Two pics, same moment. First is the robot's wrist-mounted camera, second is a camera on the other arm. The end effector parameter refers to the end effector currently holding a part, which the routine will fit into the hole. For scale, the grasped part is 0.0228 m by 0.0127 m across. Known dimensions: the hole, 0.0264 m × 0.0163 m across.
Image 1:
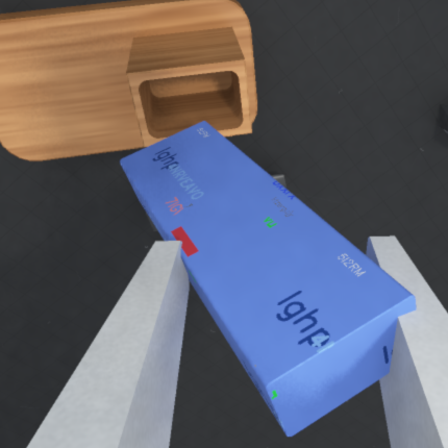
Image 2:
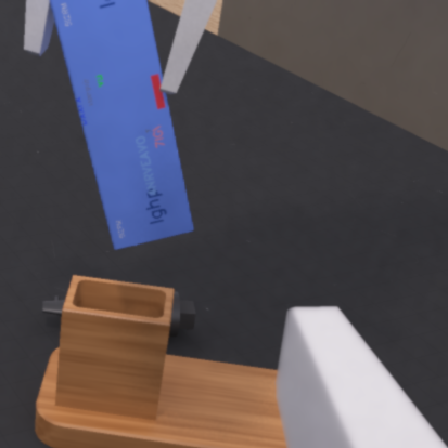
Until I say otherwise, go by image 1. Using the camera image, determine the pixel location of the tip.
(172, 161)

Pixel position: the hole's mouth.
(192, 105)

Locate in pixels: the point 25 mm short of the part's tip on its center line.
(210, 205)

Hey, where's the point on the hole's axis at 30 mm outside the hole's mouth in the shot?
(197, 155)

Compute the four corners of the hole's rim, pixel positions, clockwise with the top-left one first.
(136, 81), (237, 69), (244, 127), (149, 139)

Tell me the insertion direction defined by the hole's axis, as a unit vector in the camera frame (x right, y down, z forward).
[-0.16, -0.59, 0.79]

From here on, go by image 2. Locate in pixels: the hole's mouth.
(119, 298)

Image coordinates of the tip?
(151, 230)

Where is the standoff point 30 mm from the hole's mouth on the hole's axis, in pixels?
(130, 205)

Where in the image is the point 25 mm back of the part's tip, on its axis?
(133, 150)

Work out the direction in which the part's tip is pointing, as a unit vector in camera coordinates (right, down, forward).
[0.25, 0.82, 0.52]

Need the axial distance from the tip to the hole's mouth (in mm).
20.3

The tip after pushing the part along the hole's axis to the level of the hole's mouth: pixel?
(143, 292)

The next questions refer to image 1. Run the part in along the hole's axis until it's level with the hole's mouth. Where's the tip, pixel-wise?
(172, 127)

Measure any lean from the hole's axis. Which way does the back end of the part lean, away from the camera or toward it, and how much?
Toward the camera, 5 degrees.

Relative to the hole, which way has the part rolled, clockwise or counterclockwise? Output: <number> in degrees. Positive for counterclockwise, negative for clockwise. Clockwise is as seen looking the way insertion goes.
11

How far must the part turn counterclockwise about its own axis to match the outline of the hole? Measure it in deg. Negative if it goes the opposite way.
-11

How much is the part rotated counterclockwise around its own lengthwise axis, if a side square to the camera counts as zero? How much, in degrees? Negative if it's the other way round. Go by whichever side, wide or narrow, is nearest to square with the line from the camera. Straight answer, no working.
-16

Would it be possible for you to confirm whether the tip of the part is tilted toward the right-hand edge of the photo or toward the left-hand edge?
It is tilted toward the left-hand edge.

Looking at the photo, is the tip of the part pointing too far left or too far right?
It's pointing too far left.

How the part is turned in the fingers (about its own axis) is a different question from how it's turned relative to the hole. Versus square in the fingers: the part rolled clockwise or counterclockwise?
counterclockwise

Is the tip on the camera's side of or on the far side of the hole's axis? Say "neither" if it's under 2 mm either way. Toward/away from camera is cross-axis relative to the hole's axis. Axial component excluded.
far side

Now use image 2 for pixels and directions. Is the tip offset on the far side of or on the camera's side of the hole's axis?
far side
